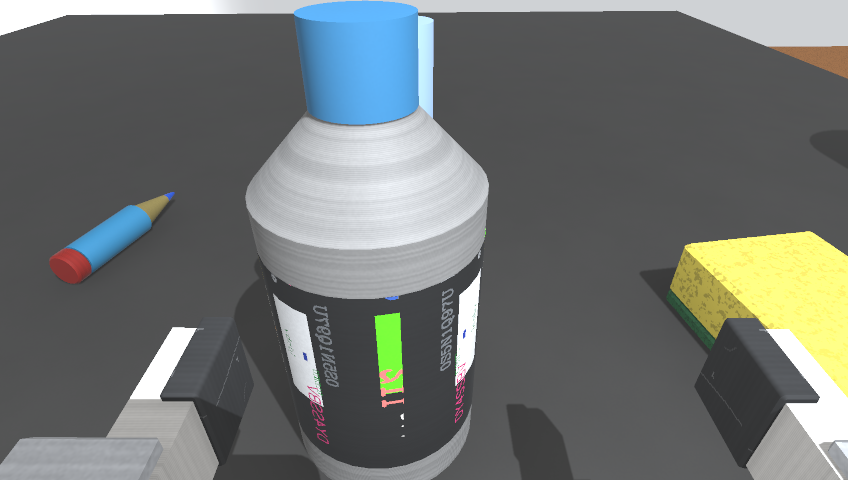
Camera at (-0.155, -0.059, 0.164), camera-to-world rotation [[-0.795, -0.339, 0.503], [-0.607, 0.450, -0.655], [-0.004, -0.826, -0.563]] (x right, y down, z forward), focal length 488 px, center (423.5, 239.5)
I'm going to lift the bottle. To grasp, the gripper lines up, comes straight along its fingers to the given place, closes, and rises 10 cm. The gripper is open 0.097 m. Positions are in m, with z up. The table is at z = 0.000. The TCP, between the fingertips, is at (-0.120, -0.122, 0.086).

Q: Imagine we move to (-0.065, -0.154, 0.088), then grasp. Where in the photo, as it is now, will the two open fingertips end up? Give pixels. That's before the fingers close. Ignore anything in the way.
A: (222, 204) and (536, 204)

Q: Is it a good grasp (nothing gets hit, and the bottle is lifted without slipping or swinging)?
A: Yes.

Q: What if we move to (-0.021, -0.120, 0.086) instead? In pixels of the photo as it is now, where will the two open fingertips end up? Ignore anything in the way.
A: (45, 211) and (356, 211)

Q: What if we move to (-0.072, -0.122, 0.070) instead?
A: (151, 313) and (499, 314)

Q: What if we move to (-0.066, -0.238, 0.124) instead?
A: (395, 33) and (652, 32)
